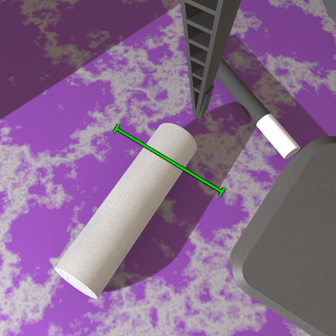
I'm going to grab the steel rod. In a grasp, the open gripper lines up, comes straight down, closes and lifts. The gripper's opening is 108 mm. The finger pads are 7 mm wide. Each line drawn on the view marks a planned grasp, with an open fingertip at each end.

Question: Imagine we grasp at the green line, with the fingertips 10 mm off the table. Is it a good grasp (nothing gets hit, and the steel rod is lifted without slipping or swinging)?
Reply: No
